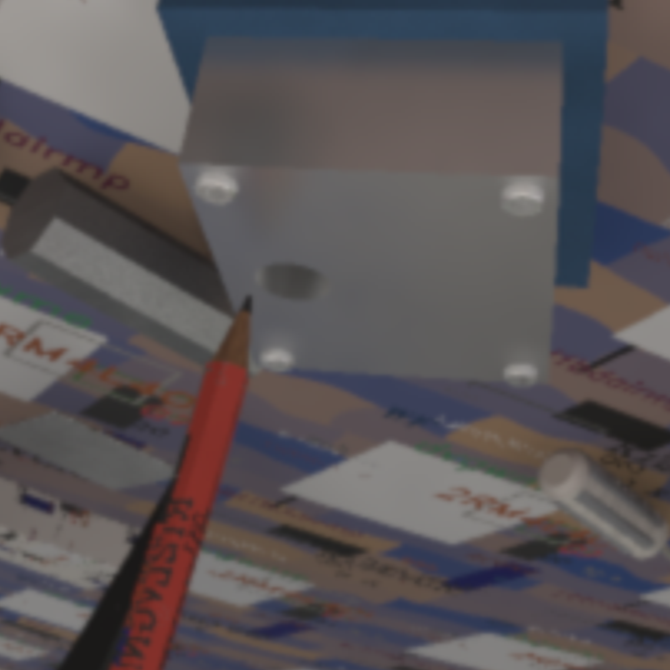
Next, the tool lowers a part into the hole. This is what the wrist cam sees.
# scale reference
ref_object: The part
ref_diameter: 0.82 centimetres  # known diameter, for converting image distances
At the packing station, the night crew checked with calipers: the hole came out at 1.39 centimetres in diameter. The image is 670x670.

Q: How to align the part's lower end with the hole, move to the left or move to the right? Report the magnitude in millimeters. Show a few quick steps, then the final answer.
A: Leading end at (249, 295), hole at (292, 282)
Gap along the axis ≈ 5.9 mm
Pushed straight in, it lands at (255, 267)
Its miss has a component of 39.7 px to the left
Scale that way ≈ 5.49 px/mm
Offset = 39.7 / 5.49 = 7.2 mm
Answer: 7.2 mm right
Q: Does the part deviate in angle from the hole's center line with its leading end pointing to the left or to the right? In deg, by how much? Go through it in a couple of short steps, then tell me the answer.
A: Leading end at (249, 295)
50 mm back along its center line: (174, 551)
If it were straight, that would be at (195, 562)
The difference has a component of 22.4 px to the left
At about 6.2 px/mm, that's 22.4 / 6.2 = 3.6 mm
Its tail end leans asin(3.6 / 50) = 4° that way, so its leading end points to the right
Answer: 4 degrees right
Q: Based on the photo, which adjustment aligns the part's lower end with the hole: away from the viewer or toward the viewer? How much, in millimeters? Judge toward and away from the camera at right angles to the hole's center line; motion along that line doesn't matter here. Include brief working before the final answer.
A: Leading end at (249, 295), hole at (292, 282)
Gap along the axis ≈ 5.9 mm
Pushed straight in, it lands at (255, 267)
Its miss has a component of 8.2 px toward the viewer
Scale that way ≈ 2.56 px/mm
Offset = 8.2 / 2.56 = 3.2 mm
Answer: 3.2 mm away
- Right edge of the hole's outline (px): (330, 288)
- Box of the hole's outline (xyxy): [255, 263, 330, 300]
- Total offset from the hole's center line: 7.9 mm
